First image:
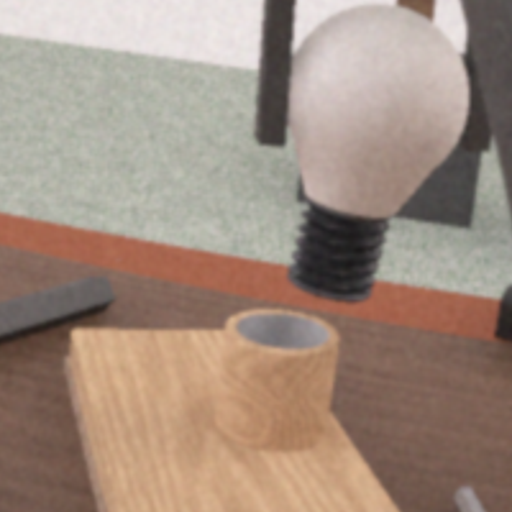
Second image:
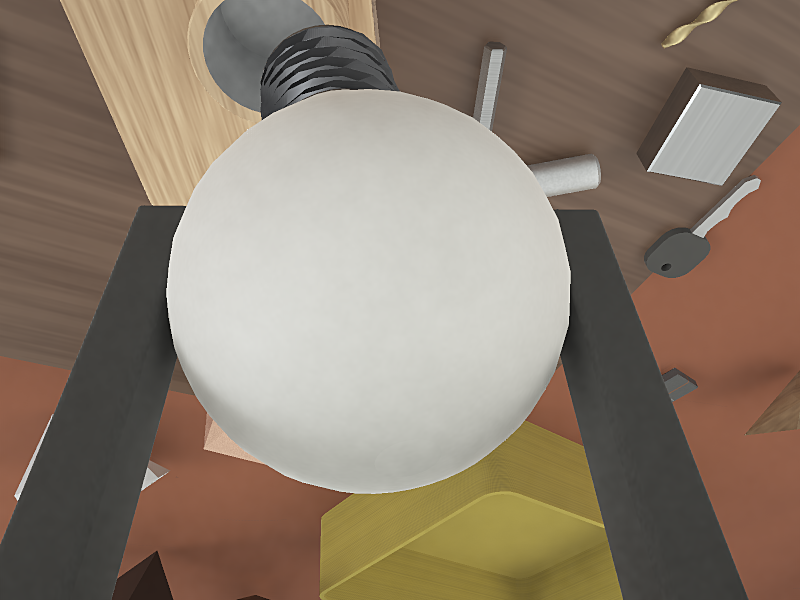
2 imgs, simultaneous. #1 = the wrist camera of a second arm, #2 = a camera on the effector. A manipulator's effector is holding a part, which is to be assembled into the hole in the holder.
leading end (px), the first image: x=328, y=287
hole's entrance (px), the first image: x=282, y=330
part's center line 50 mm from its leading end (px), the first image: x=370, y=120
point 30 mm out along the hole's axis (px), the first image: x=294, y=232
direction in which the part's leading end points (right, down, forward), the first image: [-0.21, 0.97, 0.13]
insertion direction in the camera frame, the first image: [-0.10, 0.98, 0.15]
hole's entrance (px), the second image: x=269, y=55
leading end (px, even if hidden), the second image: x=326, y=87
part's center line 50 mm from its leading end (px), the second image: x=363, y=257
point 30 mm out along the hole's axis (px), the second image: x=256, y=133
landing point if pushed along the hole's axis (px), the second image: x=327, y=55
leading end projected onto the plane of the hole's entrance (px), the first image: x=322, y=331
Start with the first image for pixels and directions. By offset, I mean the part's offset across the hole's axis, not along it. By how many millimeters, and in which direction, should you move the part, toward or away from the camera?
3 mm toward the camera
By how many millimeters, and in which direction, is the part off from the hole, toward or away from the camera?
3 mm away from the camera
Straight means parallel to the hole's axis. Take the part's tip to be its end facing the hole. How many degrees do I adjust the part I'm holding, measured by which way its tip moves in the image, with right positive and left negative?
7°
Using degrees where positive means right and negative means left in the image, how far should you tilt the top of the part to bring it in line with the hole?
-7°
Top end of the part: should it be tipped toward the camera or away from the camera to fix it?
toward
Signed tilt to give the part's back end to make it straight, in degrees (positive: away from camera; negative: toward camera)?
-2°
